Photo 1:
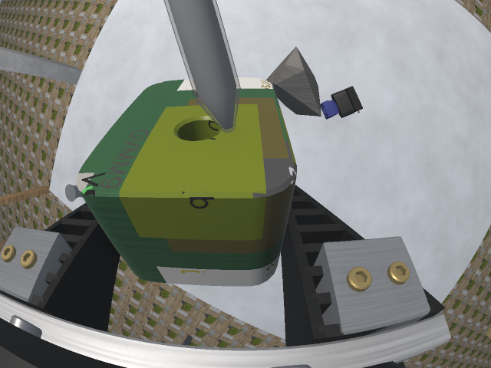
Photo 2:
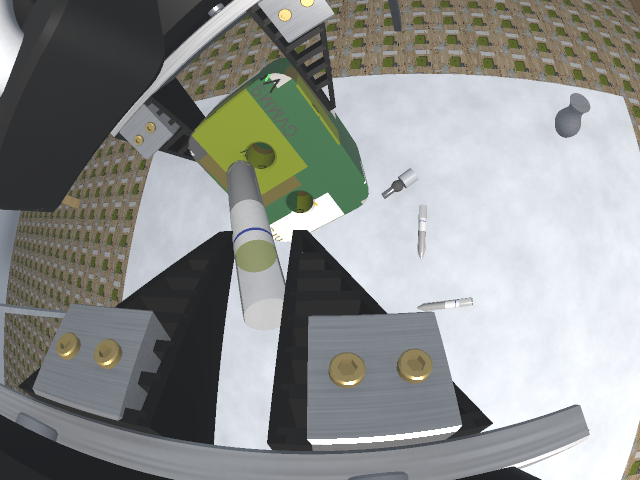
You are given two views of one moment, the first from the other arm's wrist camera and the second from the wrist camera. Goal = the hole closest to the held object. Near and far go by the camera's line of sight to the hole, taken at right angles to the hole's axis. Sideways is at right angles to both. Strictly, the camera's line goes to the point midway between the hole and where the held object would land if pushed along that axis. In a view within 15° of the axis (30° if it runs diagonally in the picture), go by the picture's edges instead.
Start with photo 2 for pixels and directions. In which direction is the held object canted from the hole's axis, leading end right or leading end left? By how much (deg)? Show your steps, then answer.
Leading end at x=239, y=162
50 mm back along its center line: x=257, y=261
If it were straight, that would be at x=197, y=271
The difference has a component of 53.6 px right
At about 4.6 px/mm, that's 53.6 / 4.6 = 11.7 mm
Its back end leans asin(11.7 / 50) = 14° that way, so its leading end points left
Answer: 14° left
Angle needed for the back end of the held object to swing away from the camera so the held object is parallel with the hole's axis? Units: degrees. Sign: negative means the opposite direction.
8
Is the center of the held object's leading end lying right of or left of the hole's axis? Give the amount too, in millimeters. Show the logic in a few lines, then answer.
Leading end at x=239, y=162, hole at x=259, y=157
Gap along the axis ≈ 0.5 mm
Pushed straight in, it lands at x=239, y=162
Its miss has a component of 17.1 px left
Scale that way ≈ 2.92 px/mm
Offset = 17.1 / 2.92 = 5.9 mm
Answer: 5.9 mm left
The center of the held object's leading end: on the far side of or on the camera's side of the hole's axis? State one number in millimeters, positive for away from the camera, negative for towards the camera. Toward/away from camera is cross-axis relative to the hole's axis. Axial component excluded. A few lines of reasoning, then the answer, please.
Photo 2: leading end at x=239, y=162, hole at x=259, y=157
Photo 1: leading end at x=229, y=130, hole at x=198, y=127
Let g be the gap along the axis, d the offset away from photo 2's camera, and s the offset to the right in photo 2
s ≈ -5.9 mm
In photo 2 it looks 4.0 mm out along the axis: 0.47 g + 0.88 d + 0.05 s = 4.0
In photo 1 it looks -1.5 mm out along the axis: 0.88 g + 0.16 d + 0.45 s = -1.5
Solving: g = 0.5 mm, d = 4.6 mm
Answer: 4.6
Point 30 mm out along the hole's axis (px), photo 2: x=243, y=208
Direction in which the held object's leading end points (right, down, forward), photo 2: [-0.28, -0.62, 0.74]
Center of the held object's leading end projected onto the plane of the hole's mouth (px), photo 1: x=229, y=132
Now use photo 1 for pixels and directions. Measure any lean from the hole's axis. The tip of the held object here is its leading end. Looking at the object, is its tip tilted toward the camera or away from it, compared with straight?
toward
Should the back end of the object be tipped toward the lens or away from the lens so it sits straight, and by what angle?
Toward the lens, 9°
